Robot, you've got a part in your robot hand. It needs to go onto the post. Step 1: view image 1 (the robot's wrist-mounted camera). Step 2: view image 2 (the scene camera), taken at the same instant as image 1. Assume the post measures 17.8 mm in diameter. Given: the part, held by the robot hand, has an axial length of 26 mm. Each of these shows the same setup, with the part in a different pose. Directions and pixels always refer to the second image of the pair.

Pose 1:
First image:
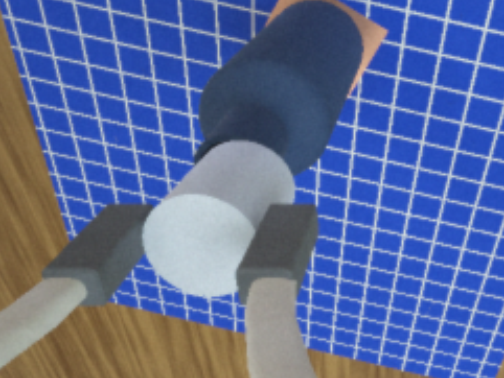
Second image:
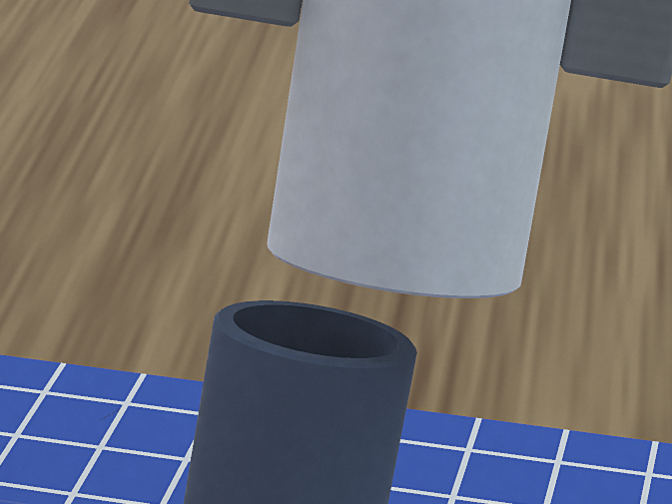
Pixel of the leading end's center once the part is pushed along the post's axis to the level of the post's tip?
(378, 342)
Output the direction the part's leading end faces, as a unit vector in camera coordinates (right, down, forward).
[-0.14, 0.96, 0.25]

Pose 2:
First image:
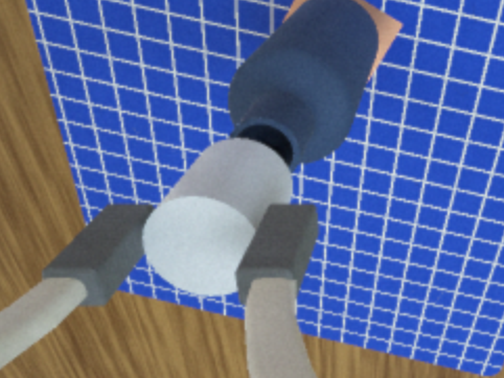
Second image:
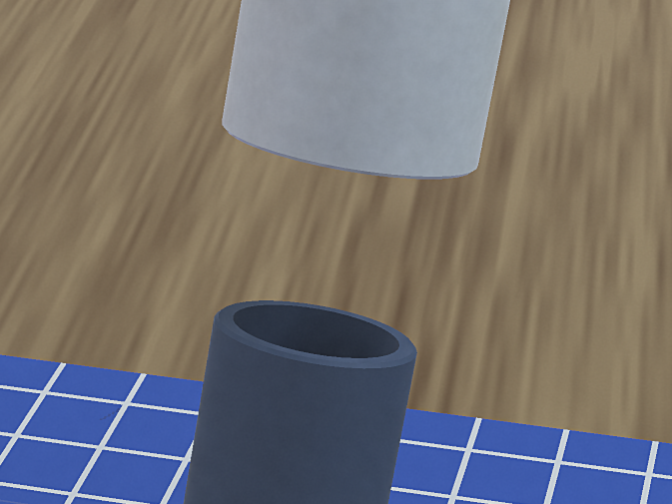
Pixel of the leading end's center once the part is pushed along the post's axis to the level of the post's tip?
(316, 330)
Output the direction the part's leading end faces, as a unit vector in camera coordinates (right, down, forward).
[-0.15, 0.95, 0.29]

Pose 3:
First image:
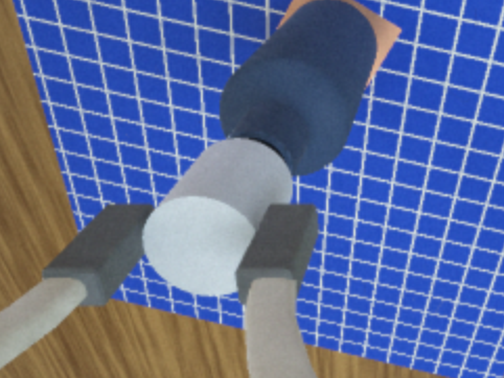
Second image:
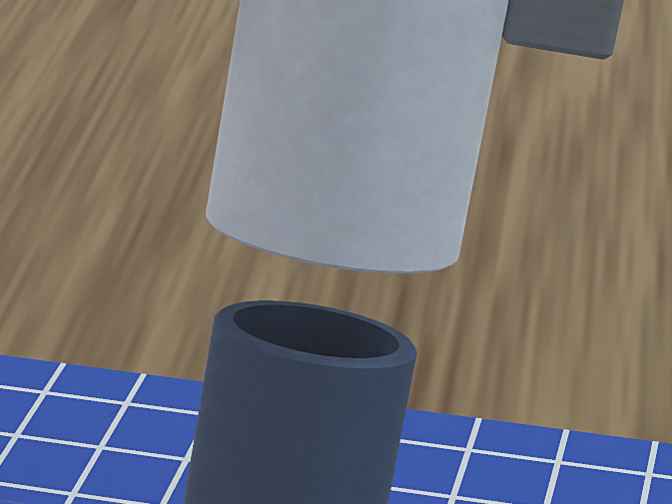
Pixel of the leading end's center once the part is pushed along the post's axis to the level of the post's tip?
(314, 330)
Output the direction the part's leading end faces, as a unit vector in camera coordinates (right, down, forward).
[-0.15, 0.95, 0.29]

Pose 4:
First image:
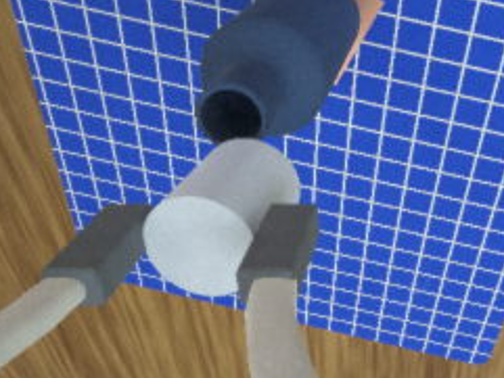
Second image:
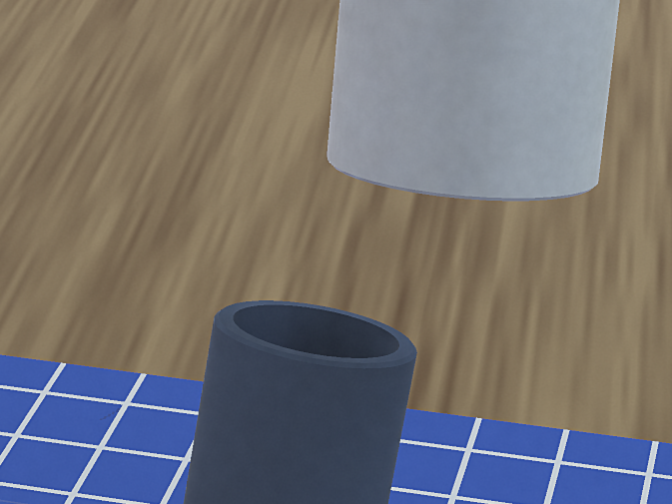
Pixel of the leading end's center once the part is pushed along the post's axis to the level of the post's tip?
(422, 376)
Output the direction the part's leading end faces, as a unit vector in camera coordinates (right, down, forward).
[-0.07, 0.96, 0.28]

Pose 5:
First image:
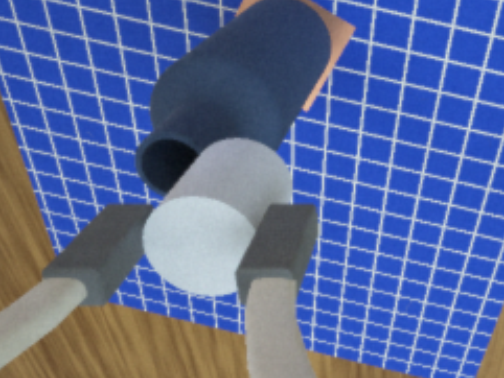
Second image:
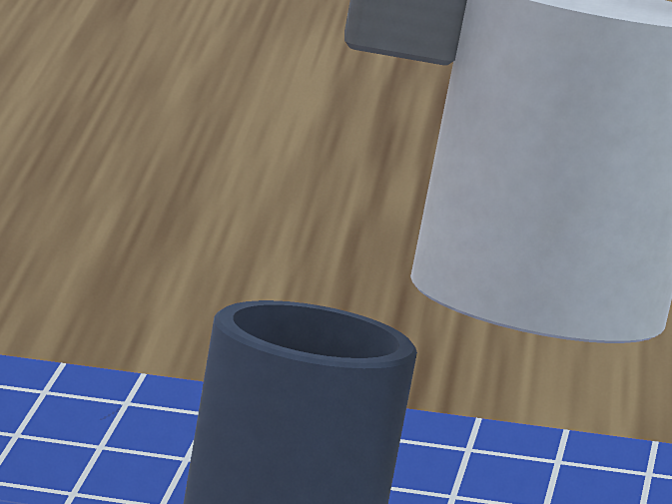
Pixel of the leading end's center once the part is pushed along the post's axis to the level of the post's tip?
(523, 367)
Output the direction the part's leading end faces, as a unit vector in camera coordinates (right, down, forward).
[-0.16, 0.95, 0.28]

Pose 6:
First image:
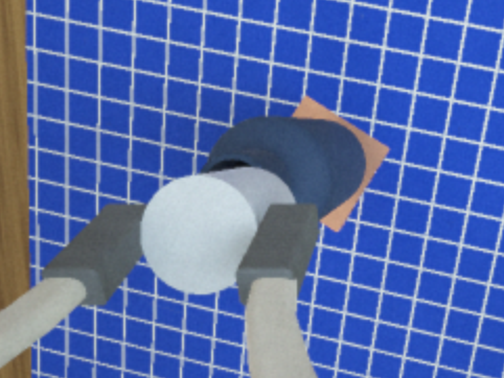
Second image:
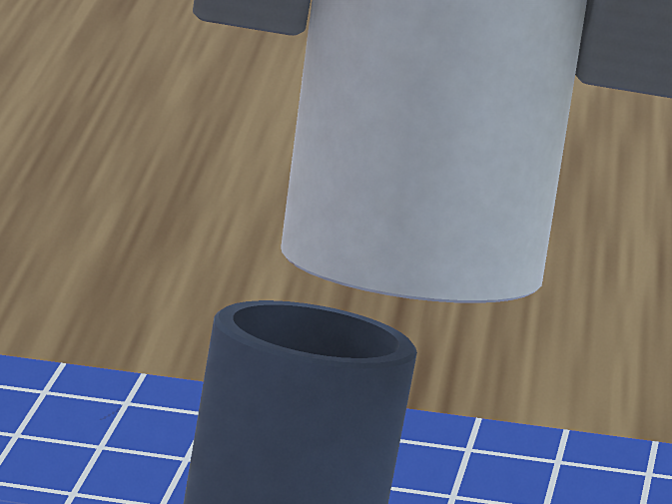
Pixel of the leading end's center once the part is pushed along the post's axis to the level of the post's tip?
(393, 359)
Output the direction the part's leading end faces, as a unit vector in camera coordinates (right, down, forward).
[-0.11, 0.95, 0.28]
